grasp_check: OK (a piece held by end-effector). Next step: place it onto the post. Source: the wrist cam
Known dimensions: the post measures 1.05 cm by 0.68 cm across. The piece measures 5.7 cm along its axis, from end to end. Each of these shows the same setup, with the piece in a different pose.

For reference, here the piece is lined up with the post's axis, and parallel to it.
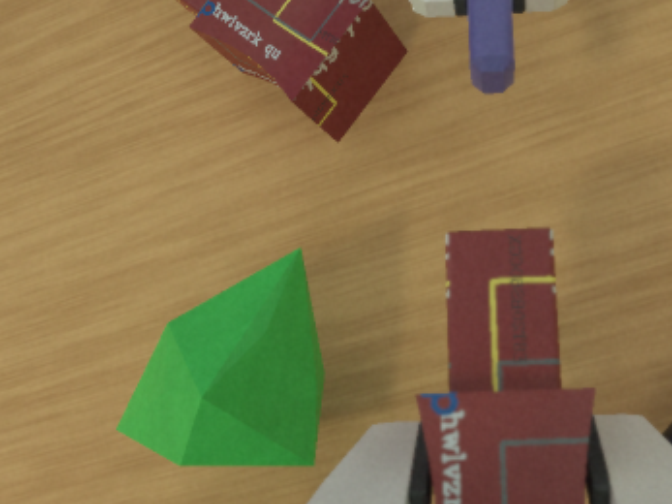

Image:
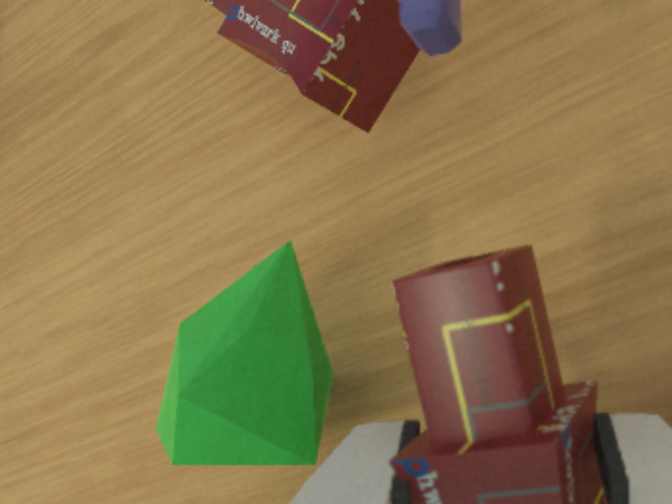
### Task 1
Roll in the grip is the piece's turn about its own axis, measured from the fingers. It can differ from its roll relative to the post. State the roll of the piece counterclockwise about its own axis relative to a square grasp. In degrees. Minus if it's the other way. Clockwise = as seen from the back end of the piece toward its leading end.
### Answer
18
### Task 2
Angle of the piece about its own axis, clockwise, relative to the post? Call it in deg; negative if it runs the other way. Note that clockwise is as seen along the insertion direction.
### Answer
-5
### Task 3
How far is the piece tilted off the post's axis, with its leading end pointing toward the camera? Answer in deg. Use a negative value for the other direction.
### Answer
18

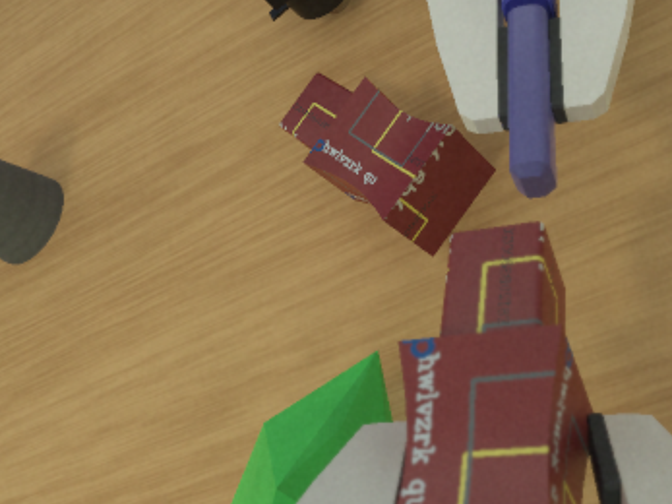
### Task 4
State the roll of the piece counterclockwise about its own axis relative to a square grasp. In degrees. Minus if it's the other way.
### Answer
13
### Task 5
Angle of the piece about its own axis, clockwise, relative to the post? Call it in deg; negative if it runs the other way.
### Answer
-2
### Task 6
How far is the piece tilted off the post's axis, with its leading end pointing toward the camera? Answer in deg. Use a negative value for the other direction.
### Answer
-15
